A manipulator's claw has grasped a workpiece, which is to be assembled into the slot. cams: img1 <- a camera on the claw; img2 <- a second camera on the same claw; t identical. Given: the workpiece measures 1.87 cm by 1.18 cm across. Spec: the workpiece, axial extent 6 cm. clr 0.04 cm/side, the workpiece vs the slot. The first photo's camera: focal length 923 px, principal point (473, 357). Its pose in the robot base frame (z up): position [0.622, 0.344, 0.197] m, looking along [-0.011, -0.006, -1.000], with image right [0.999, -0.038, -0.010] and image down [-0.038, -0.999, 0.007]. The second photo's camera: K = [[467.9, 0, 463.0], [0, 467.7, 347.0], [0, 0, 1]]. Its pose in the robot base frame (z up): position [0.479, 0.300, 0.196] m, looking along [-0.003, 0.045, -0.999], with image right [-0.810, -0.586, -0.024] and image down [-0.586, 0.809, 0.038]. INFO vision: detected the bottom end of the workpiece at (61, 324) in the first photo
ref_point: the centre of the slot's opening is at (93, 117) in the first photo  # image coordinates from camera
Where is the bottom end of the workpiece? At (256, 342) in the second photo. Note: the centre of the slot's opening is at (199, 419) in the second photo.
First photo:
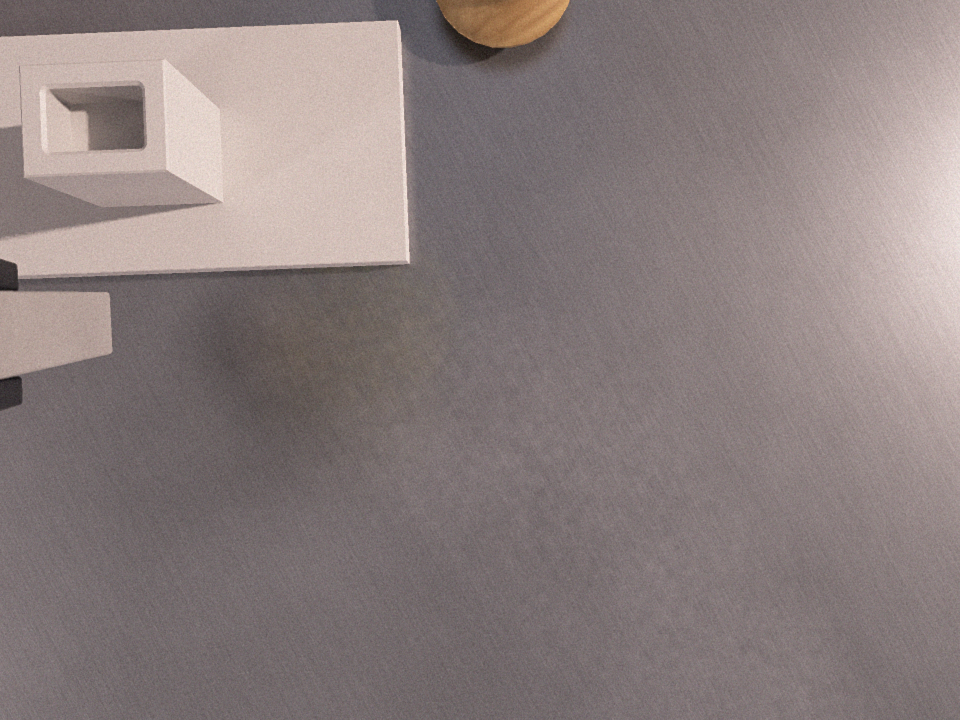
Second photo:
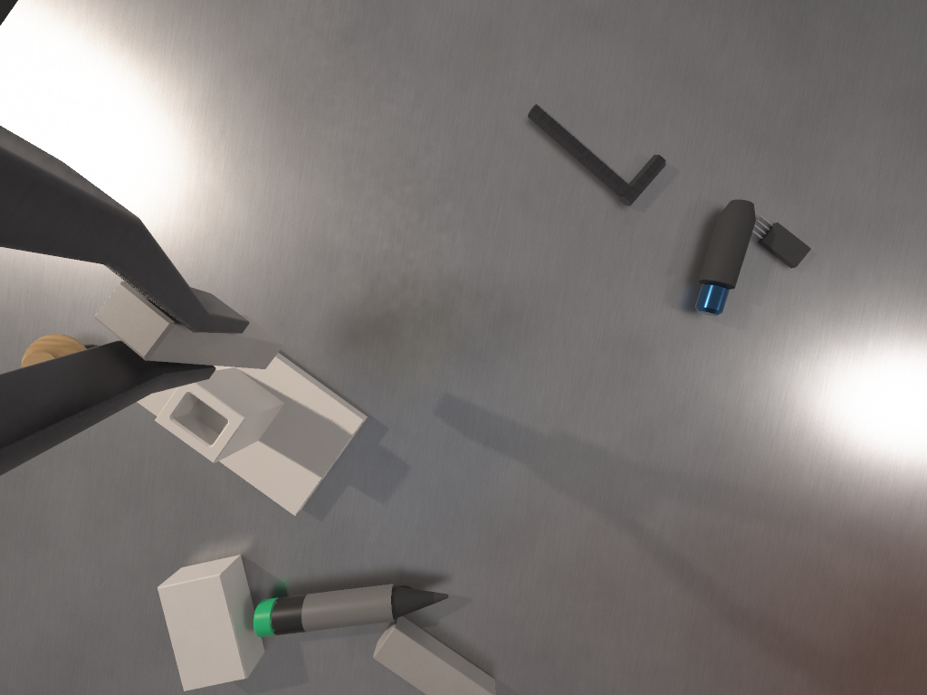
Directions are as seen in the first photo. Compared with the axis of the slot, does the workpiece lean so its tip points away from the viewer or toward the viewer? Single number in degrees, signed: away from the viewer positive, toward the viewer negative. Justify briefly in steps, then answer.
Tip at (61, 324)
20 mm back along its center line: (21, 328)
If it were straight, that would be at (6, 320)
The difference has a component of 15.6 px toward the viewer
At about 5.93 px/mm, that's 15.6 / 5.93 = 2.6 mm
Its back end leans asin(2.6 / 20) = 7° that way, so its tip points away from the viewer
Answer: 7
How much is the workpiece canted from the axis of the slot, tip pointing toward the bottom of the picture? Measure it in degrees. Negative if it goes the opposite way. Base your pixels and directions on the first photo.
-1
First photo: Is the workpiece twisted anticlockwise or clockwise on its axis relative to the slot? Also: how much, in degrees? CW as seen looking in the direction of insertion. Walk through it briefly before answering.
Across its tip, its midline runs from (59, 297) to (62, 351)
Matched to the slot, that would run from (59, 297) to (63, 351)
So it's rolled about 1° clockwise
Answer: clockwise, 1°
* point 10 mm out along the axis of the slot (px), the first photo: (70, 104)
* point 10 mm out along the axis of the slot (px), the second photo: (183, 424)
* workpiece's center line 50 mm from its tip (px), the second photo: (160, 325)
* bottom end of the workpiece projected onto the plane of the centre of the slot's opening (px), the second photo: (266, 342)
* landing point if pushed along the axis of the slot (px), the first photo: (80, 325)
